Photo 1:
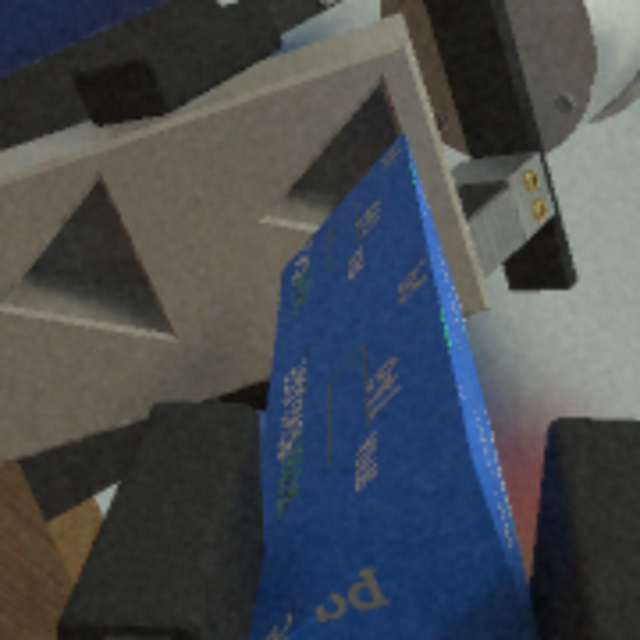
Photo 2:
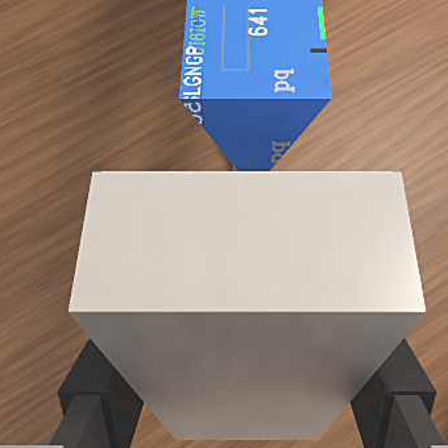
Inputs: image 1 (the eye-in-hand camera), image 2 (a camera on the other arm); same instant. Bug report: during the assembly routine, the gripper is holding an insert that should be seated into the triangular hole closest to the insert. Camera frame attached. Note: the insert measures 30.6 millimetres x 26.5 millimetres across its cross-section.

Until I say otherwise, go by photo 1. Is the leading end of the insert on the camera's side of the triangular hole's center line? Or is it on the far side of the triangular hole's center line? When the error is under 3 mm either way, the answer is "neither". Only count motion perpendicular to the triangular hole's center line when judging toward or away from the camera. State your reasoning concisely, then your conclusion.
Photo 1: leading end at [382, 236], triangular hole at [361, 186]
Photo 2: leading end at [254, 134], triangular hole at [269, 224]
Let g be the gap along the axis, d the offset away from photo 1's camera, and s the offset to the right in photo 1
s ≈ 3.0 mm
In photo 1 it looks 8.2 mm out along the axis: 0.27 g + 0.96 d - 0.02 s = 8.2
In photo 2 it looks 19.4 mm out along the axis: 0.8 g - 0.11 d + 0.59 s = 19.4
Solving: g = 22.4 mm, d = 2.3 mm
Answer: neither

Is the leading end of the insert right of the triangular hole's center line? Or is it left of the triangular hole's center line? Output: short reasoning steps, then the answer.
Leading end at [382, 236], triangular hole at [361, 186]
Gap along the axis ≈ 22.4 mm
Pushed straight in, it lands at [378, 197]
Its miss has a component of 16.4 px right
Scale that way ≈ 5.52 px/mm
Offset = 16.4 / 5.52 = 3.0 mm
Answer: Right
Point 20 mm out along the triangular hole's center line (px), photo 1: [363, 219]
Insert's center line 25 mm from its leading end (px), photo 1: [388, 289]
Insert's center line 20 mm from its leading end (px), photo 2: [254, 70]
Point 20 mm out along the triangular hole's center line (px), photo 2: [268, 150]
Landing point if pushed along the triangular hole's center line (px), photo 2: [255, 217]

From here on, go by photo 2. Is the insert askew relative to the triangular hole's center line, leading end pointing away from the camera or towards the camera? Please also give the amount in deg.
0°
